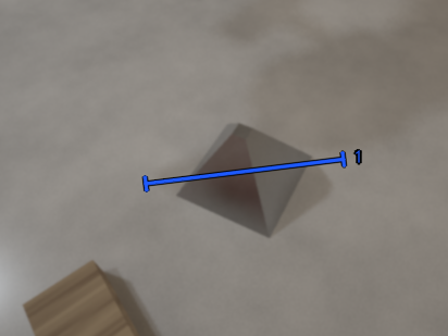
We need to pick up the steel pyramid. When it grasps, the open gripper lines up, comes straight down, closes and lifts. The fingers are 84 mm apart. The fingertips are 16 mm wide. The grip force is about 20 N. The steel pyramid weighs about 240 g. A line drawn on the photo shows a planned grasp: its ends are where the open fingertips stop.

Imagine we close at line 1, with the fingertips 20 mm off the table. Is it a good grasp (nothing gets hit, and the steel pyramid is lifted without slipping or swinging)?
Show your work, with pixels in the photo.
Open fingertips: (145, 183) and (343, 159)
Way in: clear.
The fingers overlap it by 13 mm from their tips.
They meet a corner or a slope.
That's too steep for friction to hold.
Answer: No.
